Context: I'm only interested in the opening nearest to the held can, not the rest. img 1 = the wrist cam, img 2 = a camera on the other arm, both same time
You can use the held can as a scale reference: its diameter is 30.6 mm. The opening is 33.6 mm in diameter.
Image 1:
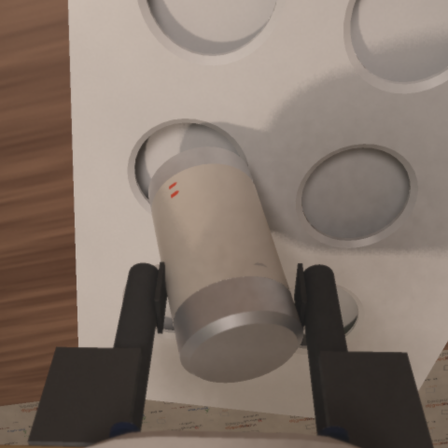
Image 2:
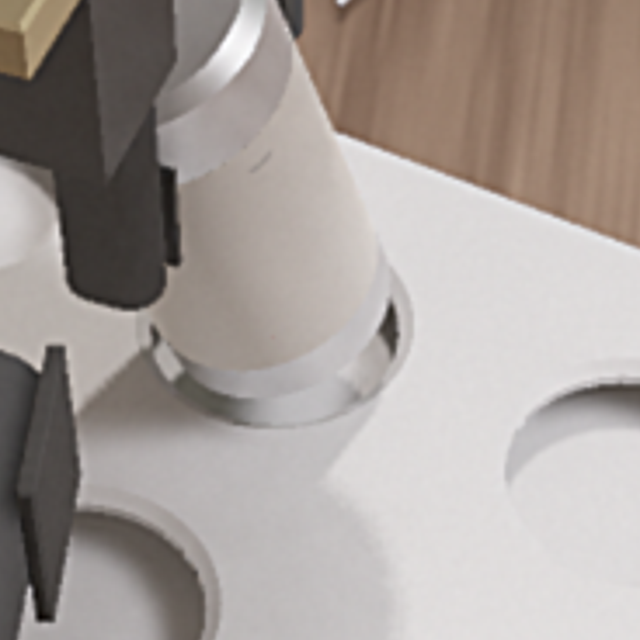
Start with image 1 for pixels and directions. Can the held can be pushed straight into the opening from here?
No. Swing the held can's tail end 14.2° to the left and 11.0° toward the viewer, pivoting on its leading end. Move the held can 3.4 mm to the left and 2.6 mm away from the viewer. Then guide it straight in.
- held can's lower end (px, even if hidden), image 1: (199, 184)
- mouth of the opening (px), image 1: (188, 177)
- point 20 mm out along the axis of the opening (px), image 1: (184, 213)
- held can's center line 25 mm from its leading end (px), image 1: (215, 247)
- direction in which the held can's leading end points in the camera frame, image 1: [-0.19, -0.82, 0.54]
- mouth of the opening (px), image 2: (275, 320)
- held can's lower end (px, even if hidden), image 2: (280, 304)
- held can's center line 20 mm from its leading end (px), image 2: (234, 218)
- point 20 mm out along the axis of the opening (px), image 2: (274, 216)
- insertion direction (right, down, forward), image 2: [-0.02, 0.56, 0.83]
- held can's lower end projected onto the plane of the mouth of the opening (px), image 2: (280, 344)
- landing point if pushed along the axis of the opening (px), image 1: (200, 170)
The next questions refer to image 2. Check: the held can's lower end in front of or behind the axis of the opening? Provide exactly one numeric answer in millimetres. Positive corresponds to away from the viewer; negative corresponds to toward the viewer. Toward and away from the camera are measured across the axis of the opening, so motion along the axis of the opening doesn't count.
-4.2
